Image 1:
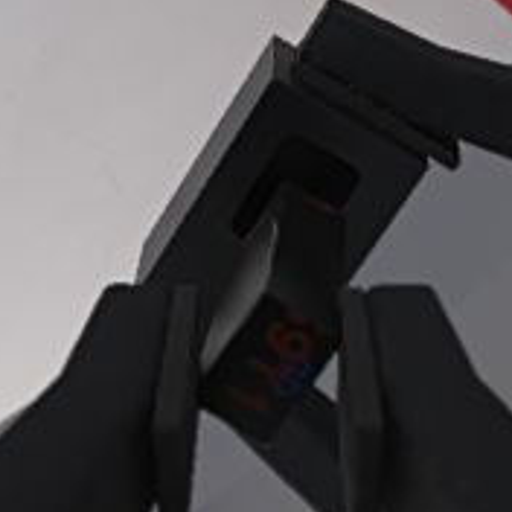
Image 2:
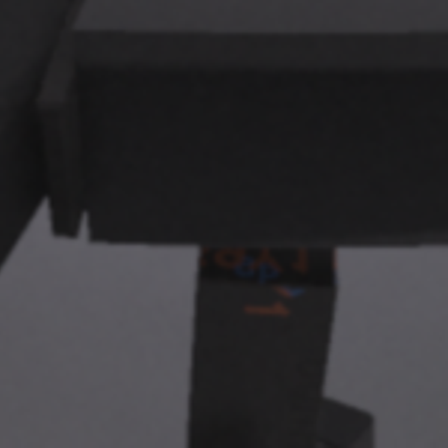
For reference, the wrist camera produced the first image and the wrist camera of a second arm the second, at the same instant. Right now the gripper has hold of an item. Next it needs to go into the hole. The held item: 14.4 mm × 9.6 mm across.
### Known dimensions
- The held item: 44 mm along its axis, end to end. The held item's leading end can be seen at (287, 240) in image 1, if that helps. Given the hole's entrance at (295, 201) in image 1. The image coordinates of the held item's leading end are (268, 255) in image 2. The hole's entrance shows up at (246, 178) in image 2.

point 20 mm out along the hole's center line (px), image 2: (250, 335)
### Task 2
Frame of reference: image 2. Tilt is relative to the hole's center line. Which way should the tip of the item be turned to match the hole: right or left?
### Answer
Left
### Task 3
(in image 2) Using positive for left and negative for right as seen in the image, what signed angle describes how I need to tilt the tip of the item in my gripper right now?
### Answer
5.0°
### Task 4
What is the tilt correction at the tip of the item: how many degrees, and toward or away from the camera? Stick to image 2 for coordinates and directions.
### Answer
6.8° away from the camera
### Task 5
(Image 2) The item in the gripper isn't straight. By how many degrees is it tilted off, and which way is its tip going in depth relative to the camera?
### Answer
6.8°, tip toward the camera
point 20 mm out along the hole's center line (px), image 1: (296, 264)
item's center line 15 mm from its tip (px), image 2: (258, 356)
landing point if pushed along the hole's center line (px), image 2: (267, 177)
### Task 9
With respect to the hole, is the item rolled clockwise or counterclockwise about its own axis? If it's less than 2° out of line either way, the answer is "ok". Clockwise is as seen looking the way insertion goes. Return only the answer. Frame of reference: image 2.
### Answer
ok
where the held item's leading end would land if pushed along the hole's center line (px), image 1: (287, 212)
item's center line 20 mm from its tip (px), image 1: (279, 290)
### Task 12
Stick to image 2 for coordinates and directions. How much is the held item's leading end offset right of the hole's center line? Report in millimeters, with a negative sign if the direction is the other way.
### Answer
+2.0
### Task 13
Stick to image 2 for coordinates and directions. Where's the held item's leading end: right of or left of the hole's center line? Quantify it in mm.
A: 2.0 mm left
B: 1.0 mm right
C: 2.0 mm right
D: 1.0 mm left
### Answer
C
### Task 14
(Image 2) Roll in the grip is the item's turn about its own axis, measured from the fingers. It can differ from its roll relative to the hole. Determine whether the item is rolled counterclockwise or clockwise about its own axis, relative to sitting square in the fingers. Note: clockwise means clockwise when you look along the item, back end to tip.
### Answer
clockwise
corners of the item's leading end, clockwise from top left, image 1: (285, 177), (347, 215), (288, 302), (228, 265)
